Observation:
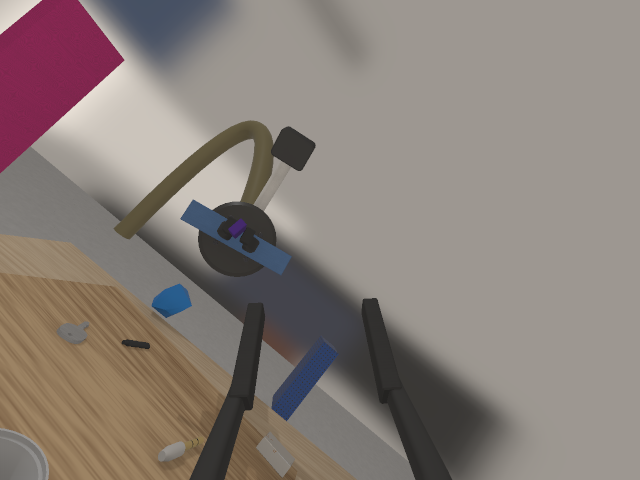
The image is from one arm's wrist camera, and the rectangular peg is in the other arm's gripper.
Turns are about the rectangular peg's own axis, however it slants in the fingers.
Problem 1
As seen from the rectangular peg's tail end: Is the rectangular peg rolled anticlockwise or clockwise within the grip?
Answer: Anticlockwise

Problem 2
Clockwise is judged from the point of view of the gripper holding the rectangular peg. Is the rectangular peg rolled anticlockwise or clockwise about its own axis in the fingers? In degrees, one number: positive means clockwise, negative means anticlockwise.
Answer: -18

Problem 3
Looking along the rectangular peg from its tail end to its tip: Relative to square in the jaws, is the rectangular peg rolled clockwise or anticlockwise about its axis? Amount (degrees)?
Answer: Anticlockwise, 18°

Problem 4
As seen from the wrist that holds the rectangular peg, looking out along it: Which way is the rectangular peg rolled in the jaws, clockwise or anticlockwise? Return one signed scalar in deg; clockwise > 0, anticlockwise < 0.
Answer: -18
